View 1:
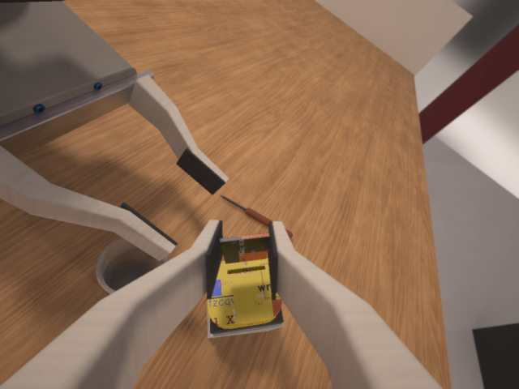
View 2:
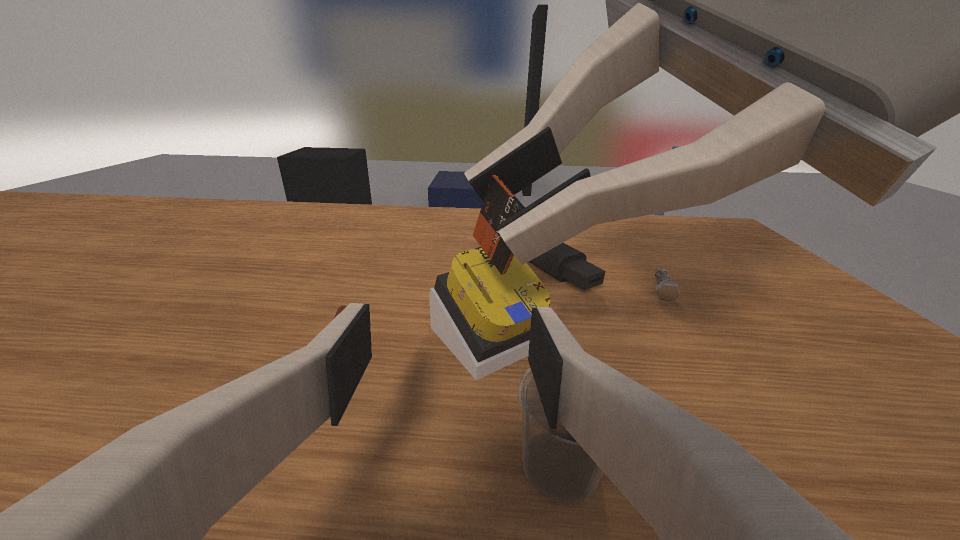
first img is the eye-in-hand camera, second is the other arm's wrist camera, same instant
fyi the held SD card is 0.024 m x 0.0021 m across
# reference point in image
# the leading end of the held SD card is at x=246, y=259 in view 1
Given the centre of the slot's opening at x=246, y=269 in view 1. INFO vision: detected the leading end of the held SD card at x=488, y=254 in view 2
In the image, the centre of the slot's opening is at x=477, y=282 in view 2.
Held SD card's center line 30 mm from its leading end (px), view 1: x=244, y=239
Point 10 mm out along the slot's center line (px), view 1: x=246, y=264
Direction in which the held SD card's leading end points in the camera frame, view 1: [-0.03, 0.56, 0.83]
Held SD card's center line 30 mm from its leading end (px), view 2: x=509, y=198
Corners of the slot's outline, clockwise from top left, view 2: x=463, y=264, x=467, y=262, x=493, y=301, x=489, y=303
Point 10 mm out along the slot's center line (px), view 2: x=483, y=268
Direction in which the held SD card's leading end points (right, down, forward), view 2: [-0.23, 0.66, 0.72]
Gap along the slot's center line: 19.1 mm
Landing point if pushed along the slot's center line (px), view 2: x=477, y=282
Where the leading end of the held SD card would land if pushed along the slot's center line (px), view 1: x=246, y=269

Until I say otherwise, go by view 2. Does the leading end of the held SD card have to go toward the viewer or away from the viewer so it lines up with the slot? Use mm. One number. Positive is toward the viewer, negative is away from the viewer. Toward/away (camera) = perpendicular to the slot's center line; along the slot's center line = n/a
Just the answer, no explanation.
0.0

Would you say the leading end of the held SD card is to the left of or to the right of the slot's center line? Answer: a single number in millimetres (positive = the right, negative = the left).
0.0

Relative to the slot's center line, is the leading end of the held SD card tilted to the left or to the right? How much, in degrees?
0°

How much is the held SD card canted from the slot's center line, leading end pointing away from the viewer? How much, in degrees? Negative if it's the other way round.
0

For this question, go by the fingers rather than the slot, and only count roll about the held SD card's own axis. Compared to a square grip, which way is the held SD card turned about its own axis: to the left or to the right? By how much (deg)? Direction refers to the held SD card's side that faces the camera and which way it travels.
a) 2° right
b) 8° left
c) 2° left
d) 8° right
d
